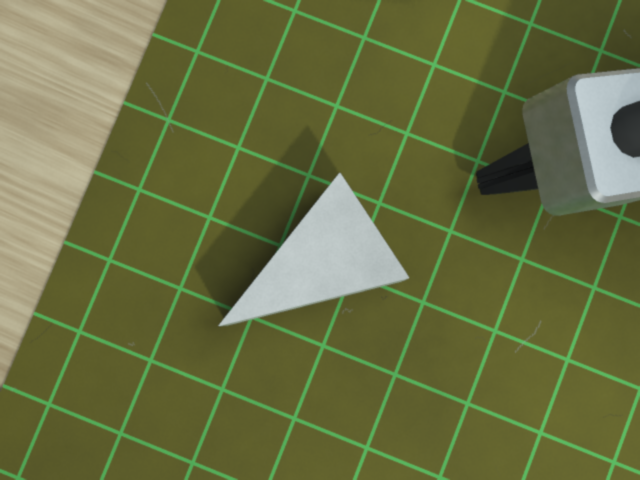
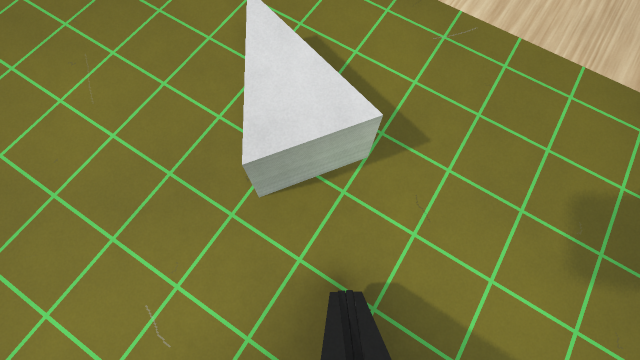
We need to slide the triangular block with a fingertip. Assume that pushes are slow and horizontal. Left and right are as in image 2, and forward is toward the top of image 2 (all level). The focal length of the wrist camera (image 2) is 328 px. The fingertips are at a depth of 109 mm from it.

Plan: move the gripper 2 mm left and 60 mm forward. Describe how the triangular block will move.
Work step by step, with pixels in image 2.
The push goes from (344, 301) to (335, 139).
In image 2, it goes mostly up.
The center of mass is at (292, 108).
The push's line passes right of the center of mass.
Pushing up, right of the center of mass, turns it counterclockwise.
Answer: It slides, and turns counterclockwise by about 10° (seen from above).

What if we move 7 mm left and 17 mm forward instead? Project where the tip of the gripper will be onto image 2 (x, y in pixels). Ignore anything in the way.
(324, 251)
